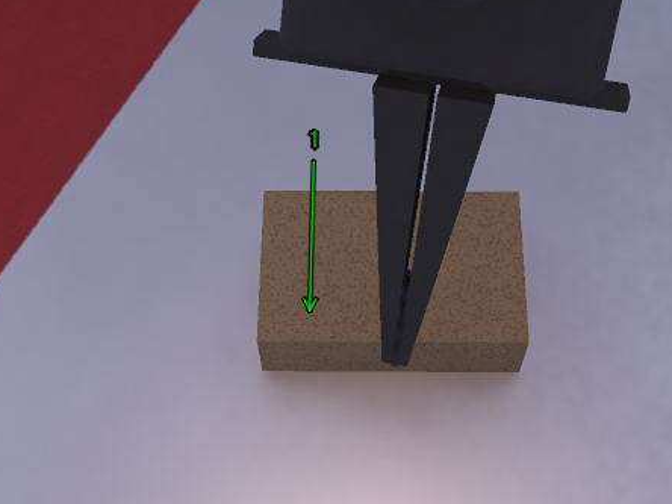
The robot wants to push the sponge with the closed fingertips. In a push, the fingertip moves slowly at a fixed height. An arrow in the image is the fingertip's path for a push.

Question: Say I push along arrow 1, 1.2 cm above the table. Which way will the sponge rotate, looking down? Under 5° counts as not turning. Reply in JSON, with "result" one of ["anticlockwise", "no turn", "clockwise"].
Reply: {"result": "anticlockwise"}
